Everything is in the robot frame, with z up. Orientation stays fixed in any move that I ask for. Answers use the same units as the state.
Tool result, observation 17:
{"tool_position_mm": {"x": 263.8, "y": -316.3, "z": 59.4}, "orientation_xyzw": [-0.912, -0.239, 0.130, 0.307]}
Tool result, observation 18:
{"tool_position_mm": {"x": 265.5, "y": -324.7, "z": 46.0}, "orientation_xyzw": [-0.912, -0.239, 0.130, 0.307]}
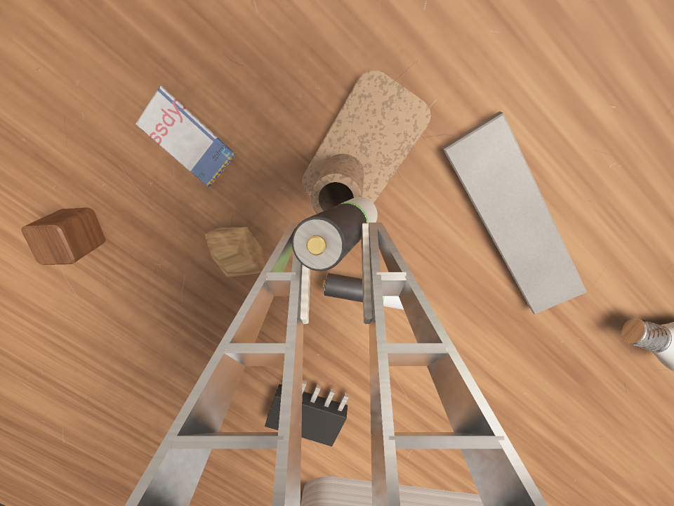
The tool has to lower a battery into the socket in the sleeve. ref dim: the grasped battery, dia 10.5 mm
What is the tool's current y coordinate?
-324.7

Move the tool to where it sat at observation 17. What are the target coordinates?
{"x": 263.8, "y": -316.3, "z": 59.4}
